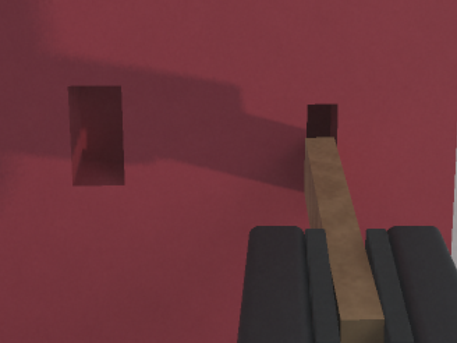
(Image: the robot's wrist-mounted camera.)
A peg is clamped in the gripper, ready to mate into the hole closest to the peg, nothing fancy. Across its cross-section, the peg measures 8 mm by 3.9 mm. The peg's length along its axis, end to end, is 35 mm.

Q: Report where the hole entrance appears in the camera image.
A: (322, 133)

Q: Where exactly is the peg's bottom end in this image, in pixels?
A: (319, 165)

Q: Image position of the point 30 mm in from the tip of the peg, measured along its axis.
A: (353, 323)

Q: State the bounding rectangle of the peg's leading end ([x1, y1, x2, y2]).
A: [304, 137, 334, 193]

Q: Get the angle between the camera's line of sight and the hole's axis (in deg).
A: 26°

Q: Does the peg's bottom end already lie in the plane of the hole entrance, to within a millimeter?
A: Yes

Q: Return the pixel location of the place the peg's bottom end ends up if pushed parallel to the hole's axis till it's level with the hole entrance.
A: (318, 164)

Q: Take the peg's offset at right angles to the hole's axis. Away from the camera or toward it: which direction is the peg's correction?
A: Toward the camera.

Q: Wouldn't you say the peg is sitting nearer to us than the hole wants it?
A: No

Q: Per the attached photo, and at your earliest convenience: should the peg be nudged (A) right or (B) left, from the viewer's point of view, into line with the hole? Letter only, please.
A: A

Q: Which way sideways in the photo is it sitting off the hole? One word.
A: left

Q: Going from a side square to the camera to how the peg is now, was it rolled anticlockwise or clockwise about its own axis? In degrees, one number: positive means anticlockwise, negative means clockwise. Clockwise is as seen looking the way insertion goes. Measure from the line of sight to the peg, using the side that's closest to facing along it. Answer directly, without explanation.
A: -12

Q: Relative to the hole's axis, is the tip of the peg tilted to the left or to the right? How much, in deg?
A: 0°

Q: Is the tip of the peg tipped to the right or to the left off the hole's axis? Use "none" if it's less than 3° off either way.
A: none

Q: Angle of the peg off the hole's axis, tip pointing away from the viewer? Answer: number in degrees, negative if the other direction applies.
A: -1
